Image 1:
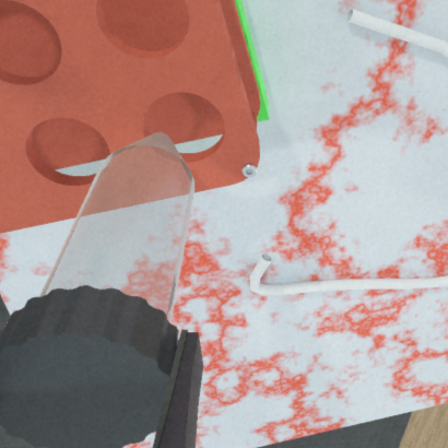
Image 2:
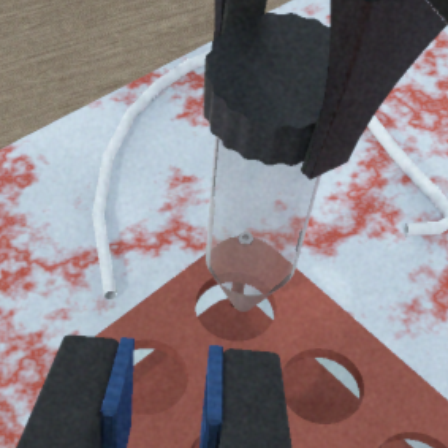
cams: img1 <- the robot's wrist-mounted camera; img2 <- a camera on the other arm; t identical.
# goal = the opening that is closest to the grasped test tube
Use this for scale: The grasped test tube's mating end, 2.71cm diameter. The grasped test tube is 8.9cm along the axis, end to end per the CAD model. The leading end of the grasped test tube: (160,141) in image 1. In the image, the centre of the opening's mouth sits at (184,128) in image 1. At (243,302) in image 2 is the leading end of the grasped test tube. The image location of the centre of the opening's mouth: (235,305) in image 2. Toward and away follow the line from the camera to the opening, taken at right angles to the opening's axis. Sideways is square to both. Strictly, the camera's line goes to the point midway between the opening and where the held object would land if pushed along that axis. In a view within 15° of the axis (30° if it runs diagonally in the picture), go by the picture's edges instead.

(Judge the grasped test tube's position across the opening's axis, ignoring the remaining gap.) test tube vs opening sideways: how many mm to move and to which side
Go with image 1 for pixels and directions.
6.3 mm, right
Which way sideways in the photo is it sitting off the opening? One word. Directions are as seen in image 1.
left
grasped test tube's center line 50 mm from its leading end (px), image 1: (126,248)
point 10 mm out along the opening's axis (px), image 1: (180,143)
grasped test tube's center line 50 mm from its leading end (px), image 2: (262,195)
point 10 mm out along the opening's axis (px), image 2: (238,289)
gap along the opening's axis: 11.4 mm
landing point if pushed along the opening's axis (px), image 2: (239,321)
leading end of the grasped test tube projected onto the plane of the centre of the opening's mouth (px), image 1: (165,124)
